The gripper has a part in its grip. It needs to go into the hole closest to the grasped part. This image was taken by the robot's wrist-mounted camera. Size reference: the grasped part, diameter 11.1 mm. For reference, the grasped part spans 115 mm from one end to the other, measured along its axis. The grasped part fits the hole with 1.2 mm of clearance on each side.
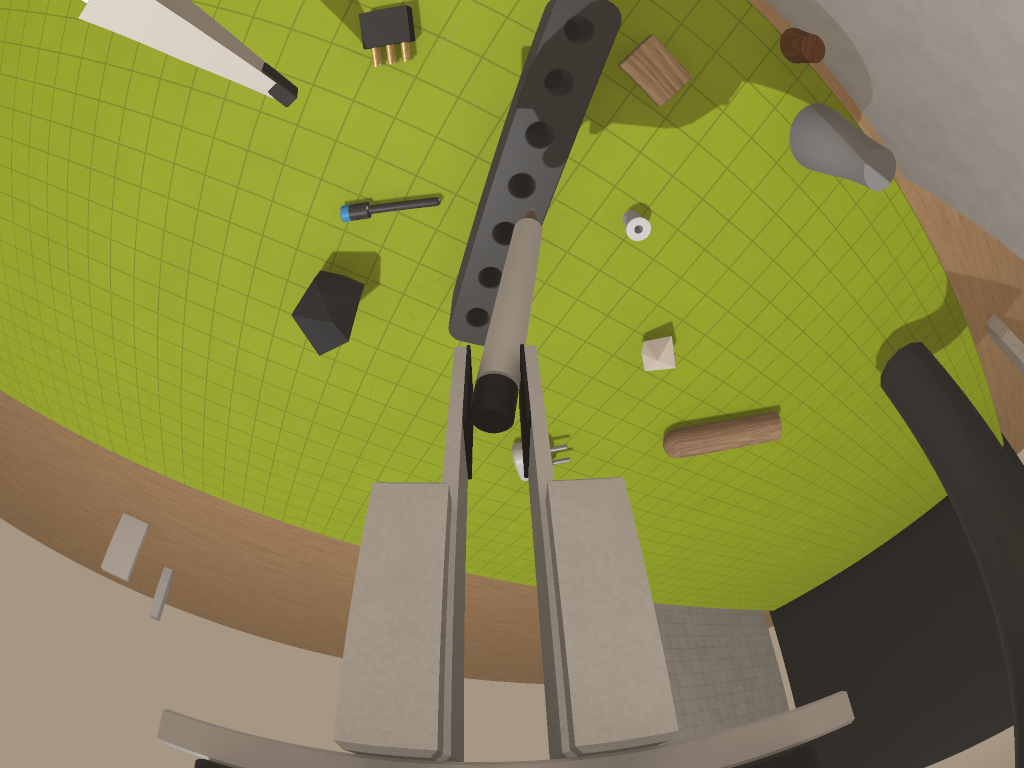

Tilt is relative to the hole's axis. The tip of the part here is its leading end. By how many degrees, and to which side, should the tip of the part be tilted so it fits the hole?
10° to the left

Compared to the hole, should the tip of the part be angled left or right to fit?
Left.

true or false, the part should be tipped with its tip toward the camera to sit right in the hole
false

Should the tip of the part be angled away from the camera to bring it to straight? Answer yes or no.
yes

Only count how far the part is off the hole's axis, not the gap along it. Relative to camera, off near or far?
Near

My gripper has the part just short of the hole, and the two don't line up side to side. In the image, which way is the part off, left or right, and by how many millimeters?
Right, 2.7 mm
